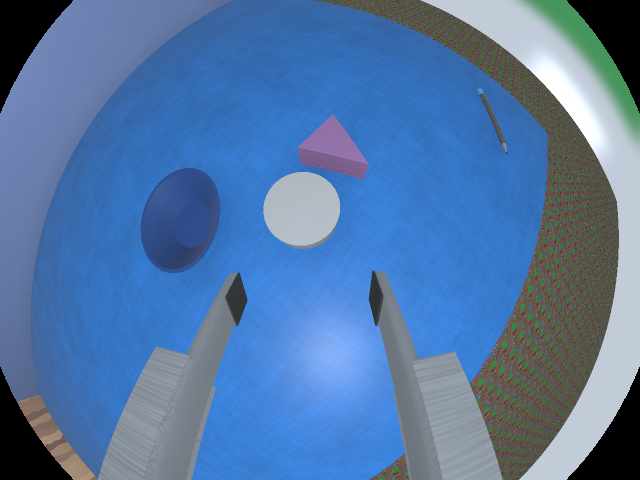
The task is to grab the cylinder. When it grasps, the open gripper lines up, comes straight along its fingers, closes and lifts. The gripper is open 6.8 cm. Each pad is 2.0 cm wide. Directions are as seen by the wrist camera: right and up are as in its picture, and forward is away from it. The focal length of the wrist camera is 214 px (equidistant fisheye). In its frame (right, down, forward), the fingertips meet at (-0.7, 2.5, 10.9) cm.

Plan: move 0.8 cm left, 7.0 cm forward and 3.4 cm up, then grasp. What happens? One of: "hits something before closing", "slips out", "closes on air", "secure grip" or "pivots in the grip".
secure grip

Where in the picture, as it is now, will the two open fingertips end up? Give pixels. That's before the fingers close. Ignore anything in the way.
(262, 229) and (342, 227)

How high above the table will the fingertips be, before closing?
1.3 cm
